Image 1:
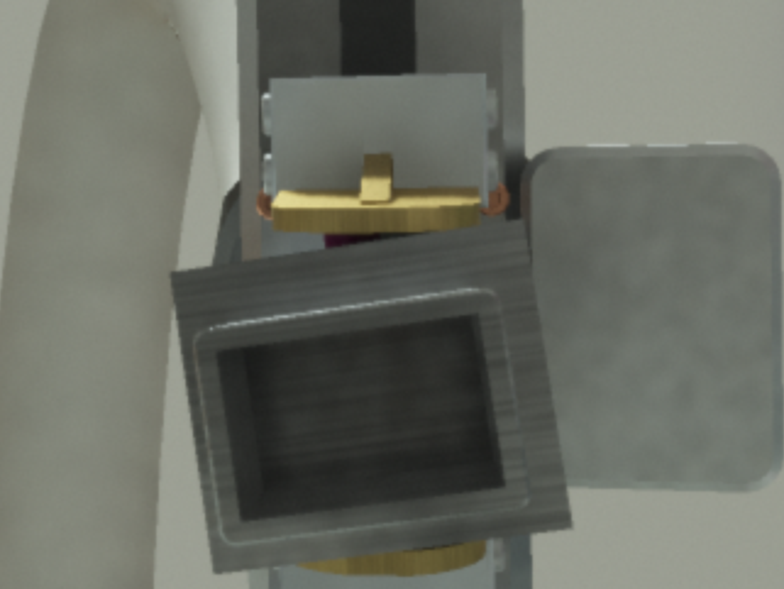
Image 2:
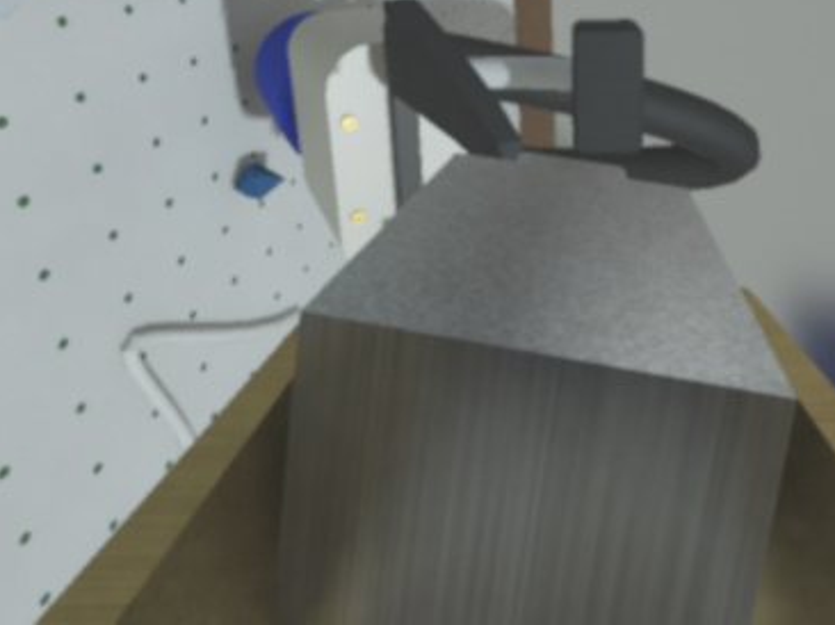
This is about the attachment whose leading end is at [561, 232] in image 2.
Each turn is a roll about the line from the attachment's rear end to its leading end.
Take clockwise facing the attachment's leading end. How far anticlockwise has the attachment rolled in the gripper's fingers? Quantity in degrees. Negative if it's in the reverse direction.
+8
